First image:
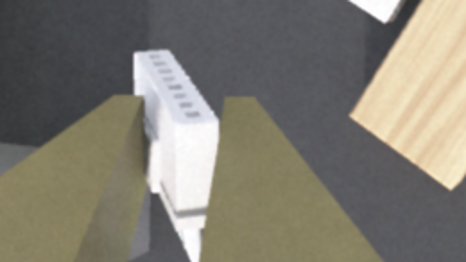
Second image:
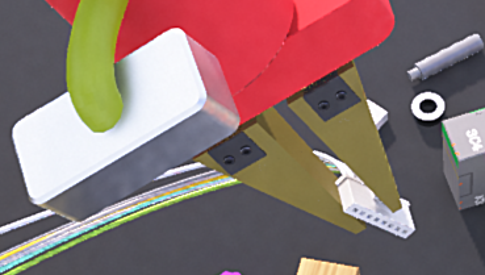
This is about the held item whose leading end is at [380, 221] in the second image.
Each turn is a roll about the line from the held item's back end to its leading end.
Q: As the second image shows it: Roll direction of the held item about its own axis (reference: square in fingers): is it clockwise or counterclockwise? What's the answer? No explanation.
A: Counterclockwise

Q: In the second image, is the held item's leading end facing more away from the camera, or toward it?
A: Toward
